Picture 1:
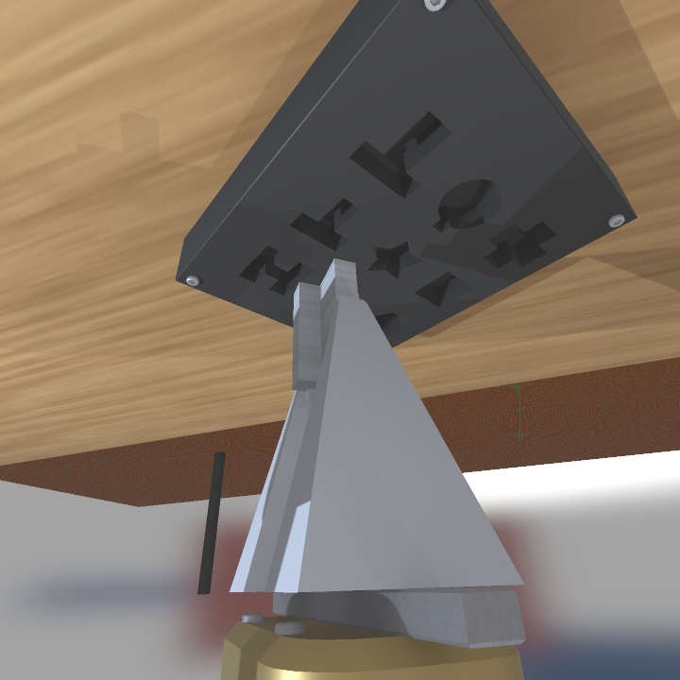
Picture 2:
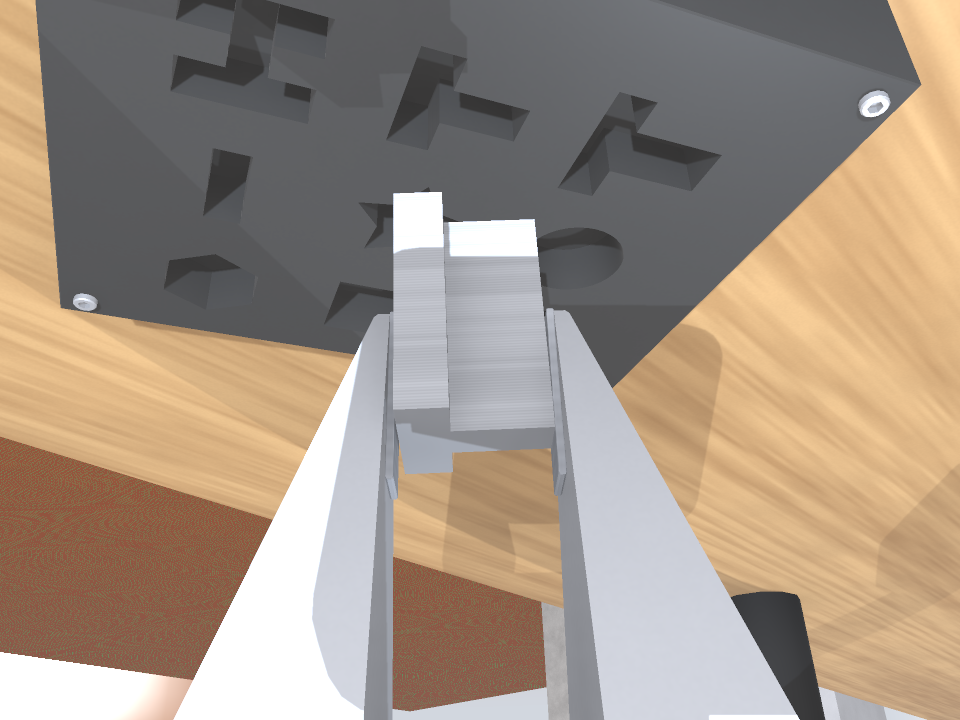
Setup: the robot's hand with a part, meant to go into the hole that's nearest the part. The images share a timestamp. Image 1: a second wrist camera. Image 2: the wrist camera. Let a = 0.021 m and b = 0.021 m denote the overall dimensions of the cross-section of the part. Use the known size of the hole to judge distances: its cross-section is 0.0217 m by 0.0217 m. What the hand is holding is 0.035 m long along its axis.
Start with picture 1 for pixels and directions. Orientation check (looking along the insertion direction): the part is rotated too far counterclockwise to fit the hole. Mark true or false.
True
